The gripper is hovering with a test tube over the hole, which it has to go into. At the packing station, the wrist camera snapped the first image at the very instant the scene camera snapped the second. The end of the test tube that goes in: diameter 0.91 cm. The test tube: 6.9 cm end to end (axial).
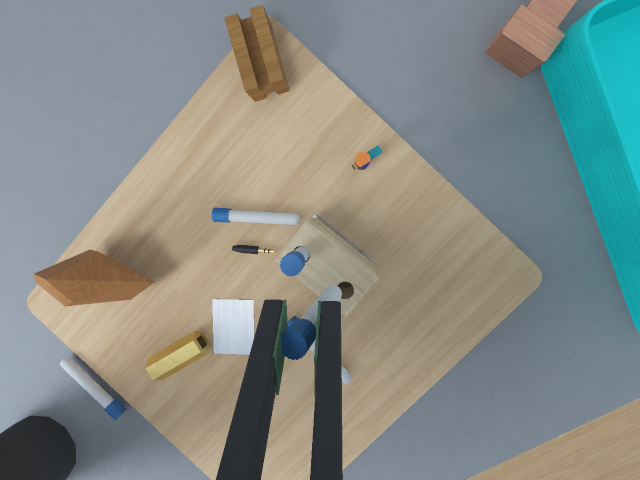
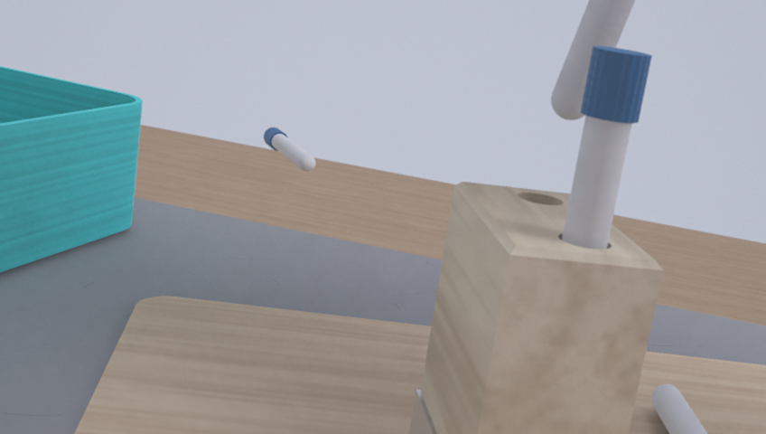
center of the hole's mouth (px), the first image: (345, 290)
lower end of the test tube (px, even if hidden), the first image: (335, 291)
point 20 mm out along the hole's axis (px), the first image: (344, 298)
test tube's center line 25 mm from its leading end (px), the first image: (323, 306)
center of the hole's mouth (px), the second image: (540, 198)
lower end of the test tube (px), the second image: (564, 118)
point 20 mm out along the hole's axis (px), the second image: (555, 113)
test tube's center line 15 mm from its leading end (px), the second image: (590, 54)
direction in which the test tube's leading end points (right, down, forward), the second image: [-0.32, 0.89, 0.32]
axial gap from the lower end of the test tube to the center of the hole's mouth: 20.2 mm
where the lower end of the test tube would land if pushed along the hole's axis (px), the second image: (547, 206)
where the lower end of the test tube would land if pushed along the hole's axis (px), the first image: (336, 283)

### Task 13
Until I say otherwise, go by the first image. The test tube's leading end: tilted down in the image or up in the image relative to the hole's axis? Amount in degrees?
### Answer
up, 4 degrees

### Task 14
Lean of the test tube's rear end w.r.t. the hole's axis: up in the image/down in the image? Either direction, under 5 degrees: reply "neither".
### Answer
neither

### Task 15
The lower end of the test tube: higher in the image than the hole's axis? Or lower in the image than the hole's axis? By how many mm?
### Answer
higher, 4.2 mm

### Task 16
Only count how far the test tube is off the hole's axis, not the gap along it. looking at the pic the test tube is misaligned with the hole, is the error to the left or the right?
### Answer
to the left

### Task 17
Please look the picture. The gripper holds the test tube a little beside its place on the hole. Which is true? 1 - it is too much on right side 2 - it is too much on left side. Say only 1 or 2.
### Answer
2

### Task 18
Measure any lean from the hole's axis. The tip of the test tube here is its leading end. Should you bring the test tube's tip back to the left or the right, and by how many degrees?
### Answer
The left, 11°

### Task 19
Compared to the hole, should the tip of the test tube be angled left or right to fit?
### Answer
Left.
